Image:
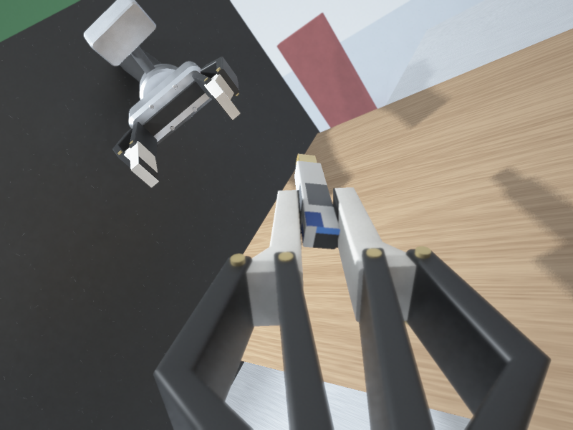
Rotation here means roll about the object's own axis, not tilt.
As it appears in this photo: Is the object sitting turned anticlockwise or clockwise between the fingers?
Clockwise

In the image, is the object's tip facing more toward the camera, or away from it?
Away
